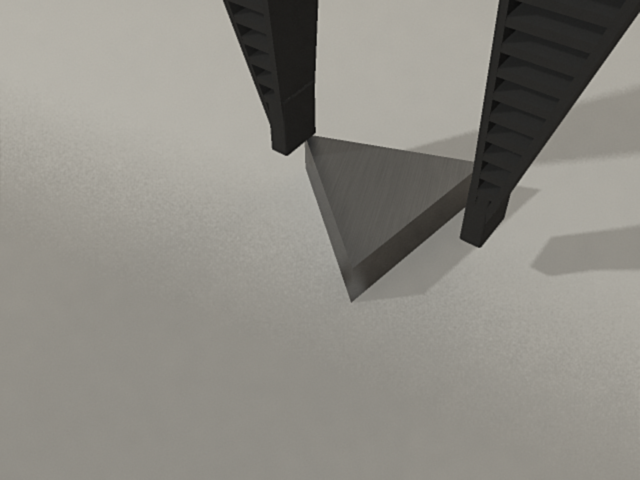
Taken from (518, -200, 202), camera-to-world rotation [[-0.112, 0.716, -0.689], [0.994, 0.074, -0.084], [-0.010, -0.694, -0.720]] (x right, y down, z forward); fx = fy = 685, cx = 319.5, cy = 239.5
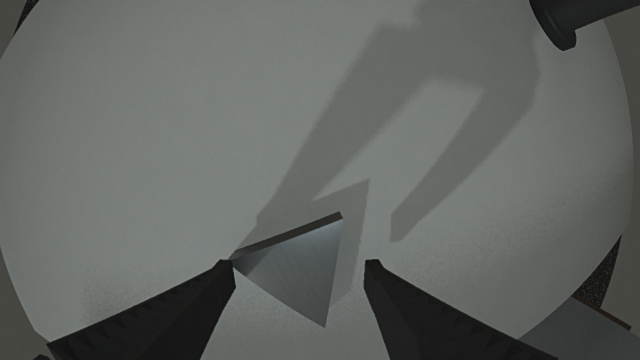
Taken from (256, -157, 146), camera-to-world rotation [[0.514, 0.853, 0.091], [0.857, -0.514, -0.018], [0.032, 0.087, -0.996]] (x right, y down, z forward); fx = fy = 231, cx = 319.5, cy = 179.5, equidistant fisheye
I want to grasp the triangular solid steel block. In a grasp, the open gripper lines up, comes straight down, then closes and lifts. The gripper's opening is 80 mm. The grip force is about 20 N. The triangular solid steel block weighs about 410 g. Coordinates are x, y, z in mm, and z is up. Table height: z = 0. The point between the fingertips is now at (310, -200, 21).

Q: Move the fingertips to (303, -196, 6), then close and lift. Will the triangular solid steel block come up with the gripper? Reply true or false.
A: false
